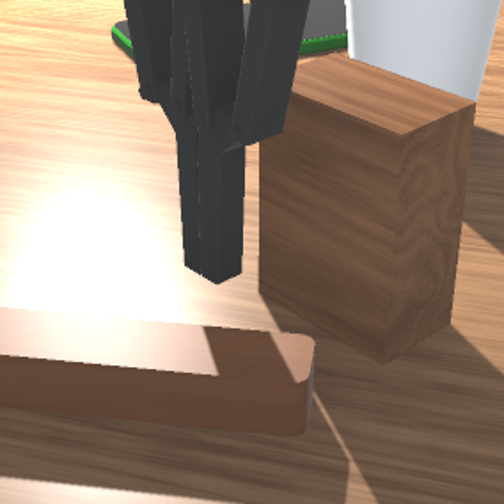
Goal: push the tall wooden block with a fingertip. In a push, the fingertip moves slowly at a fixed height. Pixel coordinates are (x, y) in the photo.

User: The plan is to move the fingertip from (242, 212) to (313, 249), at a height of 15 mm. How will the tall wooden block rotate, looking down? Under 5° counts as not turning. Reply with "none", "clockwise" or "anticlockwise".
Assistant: none
